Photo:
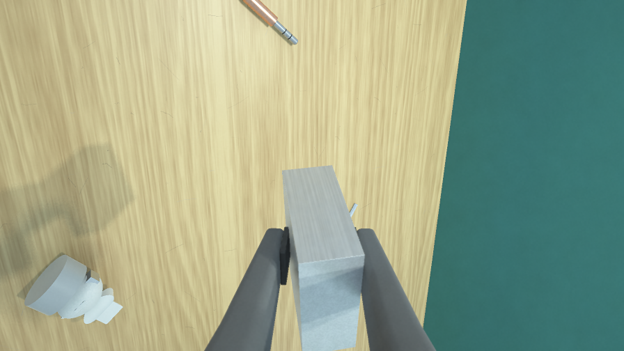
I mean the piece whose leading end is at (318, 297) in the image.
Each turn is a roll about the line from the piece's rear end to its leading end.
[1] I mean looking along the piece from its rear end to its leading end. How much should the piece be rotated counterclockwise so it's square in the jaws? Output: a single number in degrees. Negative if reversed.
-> -10
